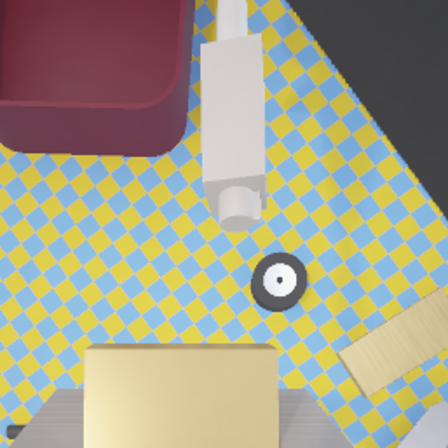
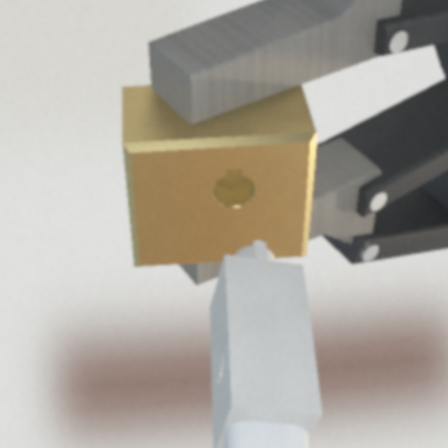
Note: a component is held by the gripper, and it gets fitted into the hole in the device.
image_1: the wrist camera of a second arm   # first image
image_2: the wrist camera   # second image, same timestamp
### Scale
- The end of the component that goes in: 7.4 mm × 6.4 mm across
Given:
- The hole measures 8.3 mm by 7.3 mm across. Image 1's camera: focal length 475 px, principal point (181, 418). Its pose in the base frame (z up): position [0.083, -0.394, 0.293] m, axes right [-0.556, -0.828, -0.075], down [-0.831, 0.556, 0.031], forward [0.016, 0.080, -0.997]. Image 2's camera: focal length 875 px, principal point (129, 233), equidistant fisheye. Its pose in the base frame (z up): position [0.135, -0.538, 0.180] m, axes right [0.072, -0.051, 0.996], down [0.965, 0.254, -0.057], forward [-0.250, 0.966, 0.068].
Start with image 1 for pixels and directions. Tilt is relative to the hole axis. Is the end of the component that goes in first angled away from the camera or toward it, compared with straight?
toward

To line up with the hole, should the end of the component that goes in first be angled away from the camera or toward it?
away

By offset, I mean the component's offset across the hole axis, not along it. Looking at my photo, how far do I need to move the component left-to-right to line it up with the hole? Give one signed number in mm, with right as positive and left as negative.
-6.4 mm

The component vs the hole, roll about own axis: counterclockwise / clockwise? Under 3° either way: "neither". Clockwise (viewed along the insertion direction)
Clockwise
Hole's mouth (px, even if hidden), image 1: (201, 357)
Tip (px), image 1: (236, 224)
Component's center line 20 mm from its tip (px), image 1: (234, 120)
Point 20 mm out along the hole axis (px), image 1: (201, 247)
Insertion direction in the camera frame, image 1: [0.00, 1.00, -0.05]
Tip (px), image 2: (253, 260)
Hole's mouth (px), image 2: (234, 191)
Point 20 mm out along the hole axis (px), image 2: (246, 272)
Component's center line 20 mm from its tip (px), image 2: (261, 366)
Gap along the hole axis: 24.1 mm
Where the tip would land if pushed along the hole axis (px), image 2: (236, 161)
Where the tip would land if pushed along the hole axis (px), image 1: (237, 357)
